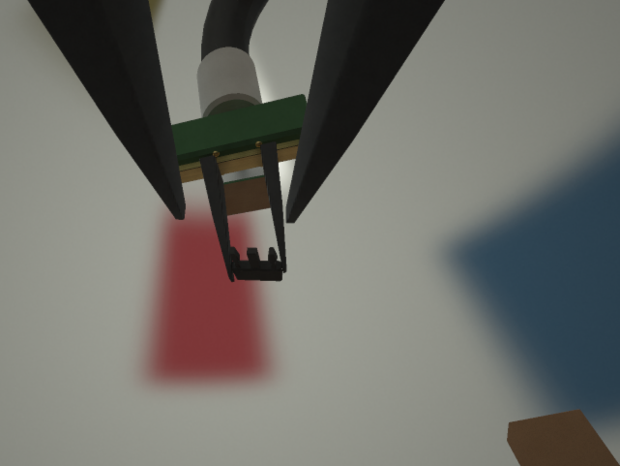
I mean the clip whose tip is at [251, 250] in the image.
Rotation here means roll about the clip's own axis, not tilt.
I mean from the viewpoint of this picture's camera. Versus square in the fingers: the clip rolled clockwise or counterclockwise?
clockwise

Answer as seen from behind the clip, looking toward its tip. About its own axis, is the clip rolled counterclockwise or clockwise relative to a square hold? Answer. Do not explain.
counterclockwise

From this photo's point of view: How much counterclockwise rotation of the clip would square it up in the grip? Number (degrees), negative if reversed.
12.3

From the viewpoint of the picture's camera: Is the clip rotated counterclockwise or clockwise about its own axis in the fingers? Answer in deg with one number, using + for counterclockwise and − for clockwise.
-12.3

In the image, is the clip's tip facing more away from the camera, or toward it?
toward
